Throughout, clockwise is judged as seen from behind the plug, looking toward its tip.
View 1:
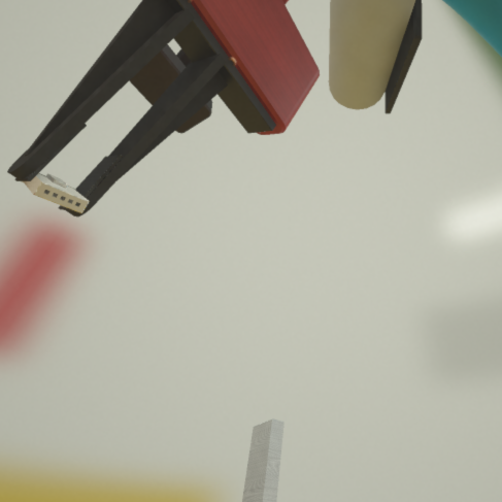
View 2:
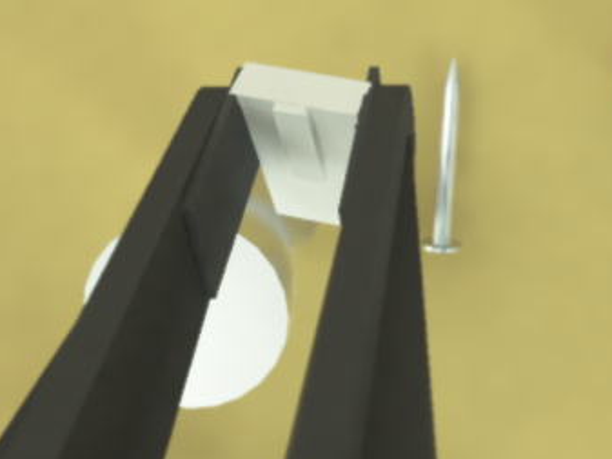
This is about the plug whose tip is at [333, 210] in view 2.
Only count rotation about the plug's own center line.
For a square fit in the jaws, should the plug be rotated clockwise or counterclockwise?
Counterclockwise
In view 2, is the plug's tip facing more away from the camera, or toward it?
Away
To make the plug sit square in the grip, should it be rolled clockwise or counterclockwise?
Counterclockwise
